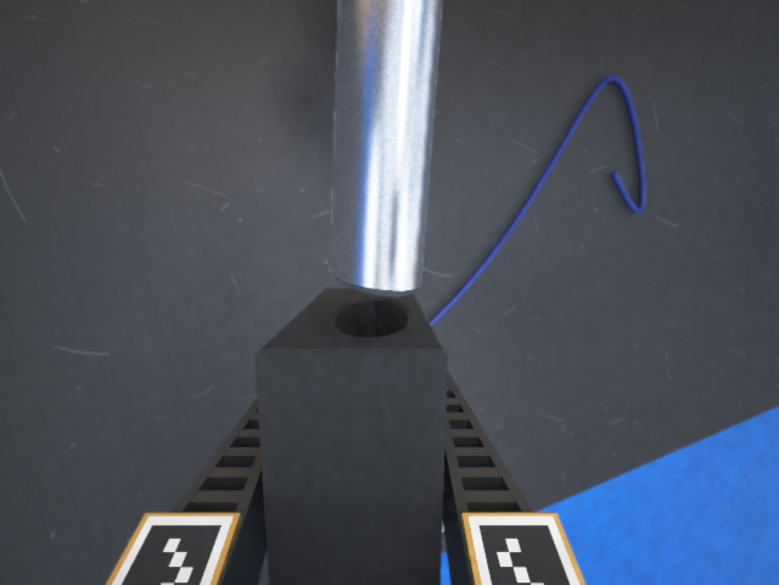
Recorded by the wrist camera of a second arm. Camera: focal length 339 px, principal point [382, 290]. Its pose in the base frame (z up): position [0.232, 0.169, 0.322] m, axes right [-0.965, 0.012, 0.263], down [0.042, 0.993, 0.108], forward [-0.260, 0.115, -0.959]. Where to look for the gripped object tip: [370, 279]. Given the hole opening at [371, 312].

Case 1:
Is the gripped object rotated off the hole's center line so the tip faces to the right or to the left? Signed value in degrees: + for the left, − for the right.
3

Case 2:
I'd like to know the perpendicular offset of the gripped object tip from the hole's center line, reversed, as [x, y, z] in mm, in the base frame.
[-3.8, -0.7, -15.0]

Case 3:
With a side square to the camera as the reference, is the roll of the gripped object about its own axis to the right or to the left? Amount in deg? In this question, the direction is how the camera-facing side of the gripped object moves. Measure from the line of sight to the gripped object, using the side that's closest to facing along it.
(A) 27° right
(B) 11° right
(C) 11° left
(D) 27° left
B

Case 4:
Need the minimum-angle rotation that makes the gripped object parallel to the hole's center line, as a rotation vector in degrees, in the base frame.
[1, 0, 3]

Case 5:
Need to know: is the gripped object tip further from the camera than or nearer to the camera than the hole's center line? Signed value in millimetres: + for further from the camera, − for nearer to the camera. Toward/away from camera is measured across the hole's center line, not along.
-15.5

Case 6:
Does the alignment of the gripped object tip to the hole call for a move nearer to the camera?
no

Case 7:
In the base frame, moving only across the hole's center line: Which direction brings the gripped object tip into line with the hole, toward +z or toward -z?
-z

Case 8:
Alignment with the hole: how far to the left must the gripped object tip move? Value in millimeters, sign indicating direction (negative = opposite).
-0.2

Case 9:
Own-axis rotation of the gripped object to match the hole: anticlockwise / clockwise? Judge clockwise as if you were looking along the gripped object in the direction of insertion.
clockwise

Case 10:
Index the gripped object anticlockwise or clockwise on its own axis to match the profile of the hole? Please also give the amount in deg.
clockwise, 13°

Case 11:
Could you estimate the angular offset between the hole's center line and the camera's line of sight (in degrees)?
77°

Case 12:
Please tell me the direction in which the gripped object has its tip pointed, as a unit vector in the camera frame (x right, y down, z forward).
[-0.06, 0.99, 0.16]

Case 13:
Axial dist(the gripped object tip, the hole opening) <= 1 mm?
no

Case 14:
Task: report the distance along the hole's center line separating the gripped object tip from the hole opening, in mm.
10.8 mm

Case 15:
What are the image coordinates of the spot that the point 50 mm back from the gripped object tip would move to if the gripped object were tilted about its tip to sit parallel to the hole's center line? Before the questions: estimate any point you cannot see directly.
[369, 23]

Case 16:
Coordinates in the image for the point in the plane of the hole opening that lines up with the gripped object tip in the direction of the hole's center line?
[371, 327]
